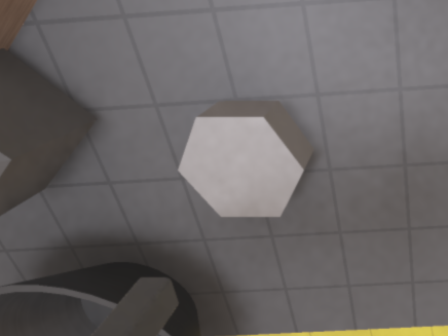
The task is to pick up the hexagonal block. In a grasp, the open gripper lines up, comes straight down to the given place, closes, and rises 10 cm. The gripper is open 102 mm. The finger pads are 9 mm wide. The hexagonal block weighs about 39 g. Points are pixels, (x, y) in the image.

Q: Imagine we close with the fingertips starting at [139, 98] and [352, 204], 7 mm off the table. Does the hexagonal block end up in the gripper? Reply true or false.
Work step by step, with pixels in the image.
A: Way in: clear.
The fingers overlap it by 17 mm from their tips.
Width at the pads: 45 mm
Once gripped, the pads press on it head-on.
Weight: about 39 g
Center of mass: [249, 159], 0 mm horizontally from the middle of where it's gripped
The pads can hold that.
Answer: true
